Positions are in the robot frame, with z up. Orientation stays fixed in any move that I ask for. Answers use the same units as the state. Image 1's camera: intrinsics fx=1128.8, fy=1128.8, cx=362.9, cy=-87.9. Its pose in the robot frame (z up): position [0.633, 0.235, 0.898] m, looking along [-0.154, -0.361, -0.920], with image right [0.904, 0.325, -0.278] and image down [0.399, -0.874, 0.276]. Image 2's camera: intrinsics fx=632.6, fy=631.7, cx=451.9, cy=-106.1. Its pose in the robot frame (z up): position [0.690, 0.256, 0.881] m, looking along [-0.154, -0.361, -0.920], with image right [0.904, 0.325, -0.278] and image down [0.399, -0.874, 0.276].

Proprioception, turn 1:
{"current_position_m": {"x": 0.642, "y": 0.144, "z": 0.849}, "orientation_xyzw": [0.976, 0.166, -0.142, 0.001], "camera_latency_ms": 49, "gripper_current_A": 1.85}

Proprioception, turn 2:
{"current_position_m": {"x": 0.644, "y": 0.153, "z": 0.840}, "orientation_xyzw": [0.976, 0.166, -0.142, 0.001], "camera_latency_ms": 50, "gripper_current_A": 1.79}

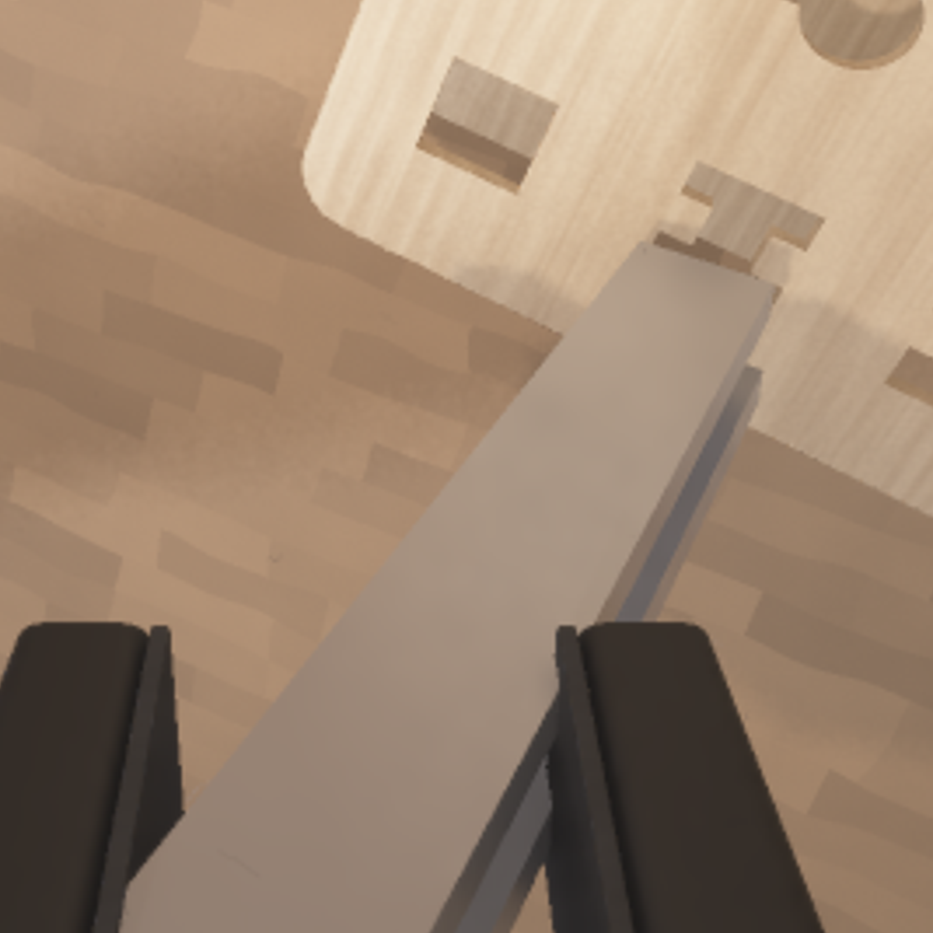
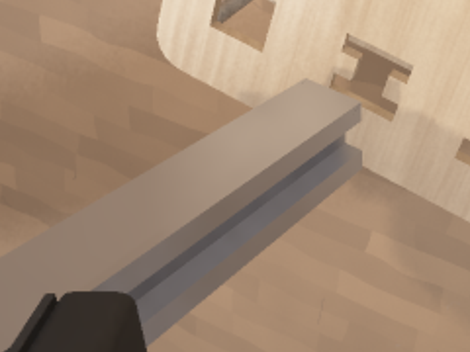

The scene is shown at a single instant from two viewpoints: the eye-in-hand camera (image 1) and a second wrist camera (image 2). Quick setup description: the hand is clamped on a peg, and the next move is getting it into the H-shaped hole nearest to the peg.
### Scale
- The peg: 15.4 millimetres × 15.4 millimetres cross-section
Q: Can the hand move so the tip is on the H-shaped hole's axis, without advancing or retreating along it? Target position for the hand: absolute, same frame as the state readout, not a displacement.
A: {"x": 0.646, "y": 0.158, "z": 0.840}
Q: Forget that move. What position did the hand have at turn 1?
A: {"x": 0.642, "y": 0.144, "z": 0.849}
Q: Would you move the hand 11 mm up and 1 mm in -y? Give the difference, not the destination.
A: {"x": 0.000, "y": -0.001, "z": 0.011}
